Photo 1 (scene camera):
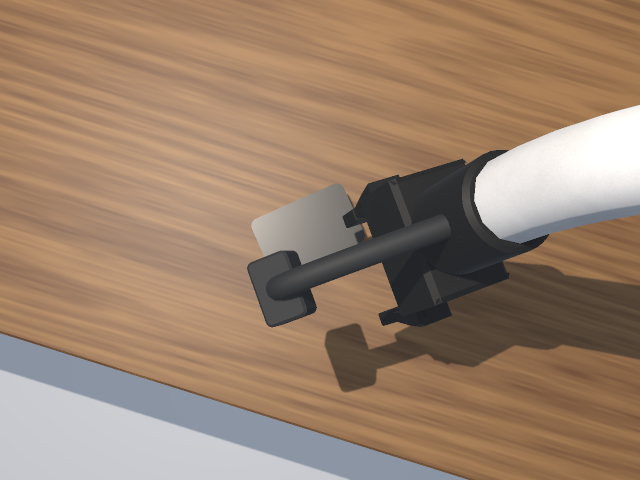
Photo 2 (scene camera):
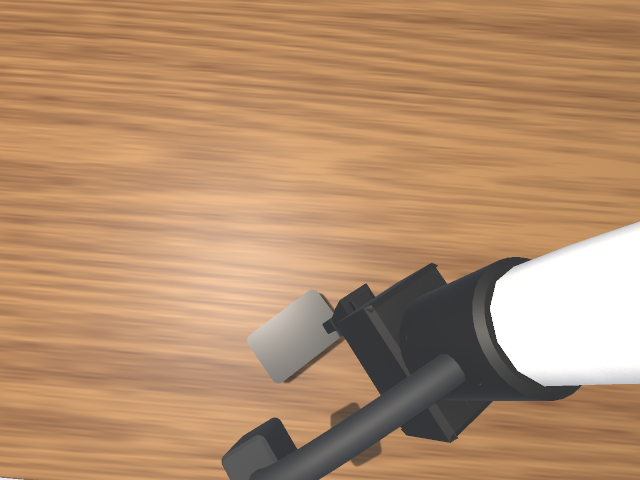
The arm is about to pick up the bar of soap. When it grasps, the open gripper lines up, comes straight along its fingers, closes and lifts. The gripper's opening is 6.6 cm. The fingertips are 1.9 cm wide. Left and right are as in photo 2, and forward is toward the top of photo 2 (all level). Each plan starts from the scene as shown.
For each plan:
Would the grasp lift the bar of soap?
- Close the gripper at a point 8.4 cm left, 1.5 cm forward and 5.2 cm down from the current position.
No.
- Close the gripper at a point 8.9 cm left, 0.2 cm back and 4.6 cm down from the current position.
Yes.
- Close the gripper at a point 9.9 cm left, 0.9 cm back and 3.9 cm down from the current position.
No.
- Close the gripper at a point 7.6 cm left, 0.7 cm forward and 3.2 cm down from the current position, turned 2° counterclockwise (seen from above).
No.
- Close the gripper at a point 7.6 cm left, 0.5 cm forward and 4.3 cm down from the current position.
Yes.
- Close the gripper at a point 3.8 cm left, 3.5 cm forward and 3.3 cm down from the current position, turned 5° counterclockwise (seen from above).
No.
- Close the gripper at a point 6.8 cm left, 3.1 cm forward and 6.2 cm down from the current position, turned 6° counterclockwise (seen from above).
No.
